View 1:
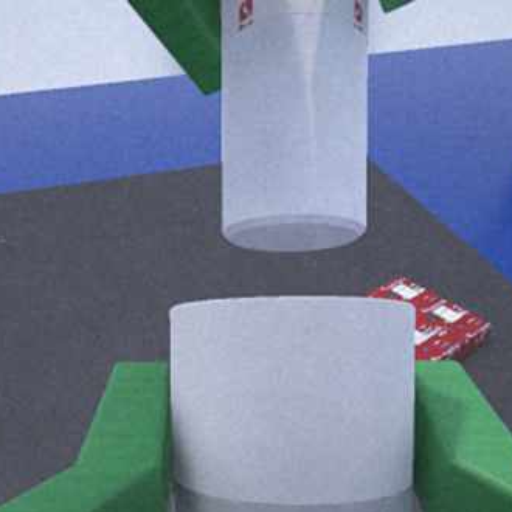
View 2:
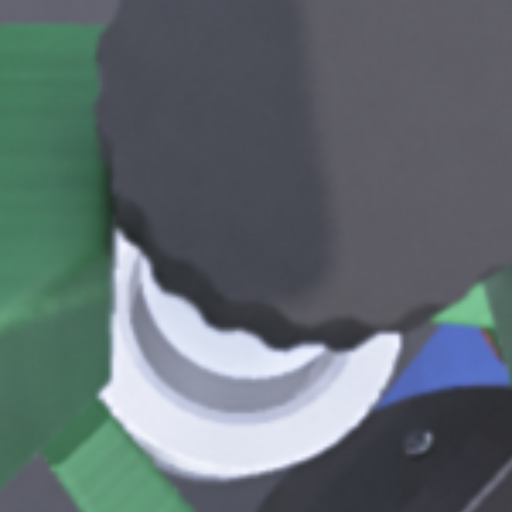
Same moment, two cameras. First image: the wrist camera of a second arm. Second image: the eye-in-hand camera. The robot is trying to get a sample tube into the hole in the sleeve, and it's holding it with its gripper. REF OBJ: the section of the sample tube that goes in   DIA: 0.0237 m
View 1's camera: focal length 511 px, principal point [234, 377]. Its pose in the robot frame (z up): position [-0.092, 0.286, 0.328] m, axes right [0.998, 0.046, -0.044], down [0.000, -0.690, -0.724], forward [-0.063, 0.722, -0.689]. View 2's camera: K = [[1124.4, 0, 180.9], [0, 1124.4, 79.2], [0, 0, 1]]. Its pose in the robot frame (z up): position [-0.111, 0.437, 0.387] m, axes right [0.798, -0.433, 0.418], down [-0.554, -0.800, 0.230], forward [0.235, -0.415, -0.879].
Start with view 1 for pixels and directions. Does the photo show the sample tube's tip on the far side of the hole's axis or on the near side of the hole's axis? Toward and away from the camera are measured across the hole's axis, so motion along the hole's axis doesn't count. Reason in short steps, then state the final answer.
Tip at [293, 238], hole at [289, 309]
Gap along the axis ≈ 11.9 mm
Pushed straight in, it lands at [292, 309]
Its miss has a component of 0.4 px to the far side
Scale that way ≈ 0.5 px/mm
Offset = 0.4 / 0.5 = 0.8 mm
So: far side
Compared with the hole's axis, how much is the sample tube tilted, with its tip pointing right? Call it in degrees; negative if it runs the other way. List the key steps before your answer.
Tip at [293, 238]
30 mm back along its center line: [293, 55]
If it were straight, that would be at [293, 55]
The difference has a component of 0.2 px right
At about 6.1 px/mm, that's 0.2 / 6.1 = 0.0 mm
Its back end leans asin(0.0 / 30) = 0° that way
So: 0
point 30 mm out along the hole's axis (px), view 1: [289, 126]
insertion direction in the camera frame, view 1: [0.00, 1.00, 0.05]
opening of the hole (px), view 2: [239, 296]
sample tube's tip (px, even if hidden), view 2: [247, 269]
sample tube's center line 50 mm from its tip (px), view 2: [312, 130]
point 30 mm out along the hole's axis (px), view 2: [264, 242]
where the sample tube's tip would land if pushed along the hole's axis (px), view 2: [239, 287]
